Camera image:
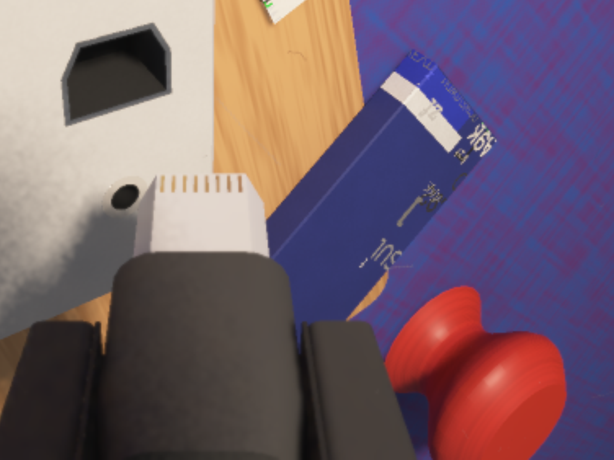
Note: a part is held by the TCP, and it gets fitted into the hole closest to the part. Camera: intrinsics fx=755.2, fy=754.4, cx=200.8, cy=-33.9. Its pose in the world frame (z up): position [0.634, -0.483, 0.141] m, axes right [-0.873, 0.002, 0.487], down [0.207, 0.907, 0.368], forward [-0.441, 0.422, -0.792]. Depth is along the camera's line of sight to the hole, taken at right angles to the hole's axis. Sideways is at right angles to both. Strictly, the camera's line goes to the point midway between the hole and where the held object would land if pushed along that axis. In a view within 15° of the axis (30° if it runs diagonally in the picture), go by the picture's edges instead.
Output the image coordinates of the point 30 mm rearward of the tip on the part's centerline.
(201, 405)

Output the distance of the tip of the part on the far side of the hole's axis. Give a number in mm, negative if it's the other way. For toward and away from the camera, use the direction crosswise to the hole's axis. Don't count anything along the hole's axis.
6

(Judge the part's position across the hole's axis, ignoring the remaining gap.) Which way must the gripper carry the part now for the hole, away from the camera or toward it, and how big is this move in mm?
Toward the camera, 6 mm.

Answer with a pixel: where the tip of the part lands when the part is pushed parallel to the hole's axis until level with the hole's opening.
(118, 103)

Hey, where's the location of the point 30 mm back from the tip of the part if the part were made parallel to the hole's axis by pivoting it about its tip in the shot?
(330, 373)

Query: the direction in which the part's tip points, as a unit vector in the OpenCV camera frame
[0.00, -0.42, 0.91]

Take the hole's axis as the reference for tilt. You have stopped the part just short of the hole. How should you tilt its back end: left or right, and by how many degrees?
Right, 25°

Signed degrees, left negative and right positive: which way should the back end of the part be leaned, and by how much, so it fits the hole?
+25°

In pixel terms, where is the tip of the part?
(201, 208)

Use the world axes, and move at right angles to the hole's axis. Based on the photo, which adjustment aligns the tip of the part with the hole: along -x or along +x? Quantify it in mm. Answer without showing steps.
0 mm

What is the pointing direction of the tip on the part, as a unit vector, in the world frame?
[-0.49, 0.00, -0.87]

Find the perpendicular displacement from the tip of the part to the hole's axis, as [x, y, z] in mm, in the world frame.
[-0.2, -6.5, 0.0]

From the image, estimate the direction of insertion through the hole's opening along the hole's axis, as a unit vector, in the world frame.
[0.00, 0.00, -1.00]

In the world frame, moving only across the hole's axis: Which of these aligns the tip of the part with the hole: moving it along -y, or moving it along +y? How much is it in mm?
-y, 6 mm
